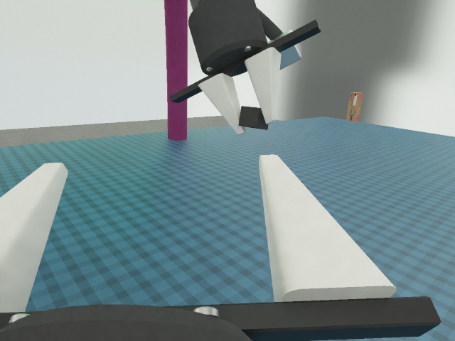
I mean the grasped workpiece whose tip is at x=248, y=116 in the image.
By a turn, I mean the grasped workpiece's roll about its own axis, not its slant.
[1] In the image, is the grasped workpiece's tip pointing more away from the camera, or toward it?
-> toward

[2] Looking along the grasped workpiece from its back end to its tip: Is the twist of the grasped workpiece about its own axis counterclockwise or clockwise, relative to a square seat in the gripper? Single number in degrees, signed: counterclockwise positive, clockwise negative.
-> 28

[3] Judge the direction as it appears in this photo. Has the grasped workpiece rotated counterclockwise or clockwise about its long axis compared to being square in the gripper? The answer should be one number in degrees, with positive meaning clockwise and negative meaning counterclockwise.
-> 28

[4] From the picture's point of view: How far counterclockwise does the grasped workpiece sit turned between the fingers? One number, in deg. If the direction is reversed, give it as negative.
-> -28

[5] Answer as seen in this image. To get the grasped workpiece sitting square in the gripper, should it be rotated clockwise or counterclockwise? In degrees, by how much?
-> counterclockwise, 28 degrees
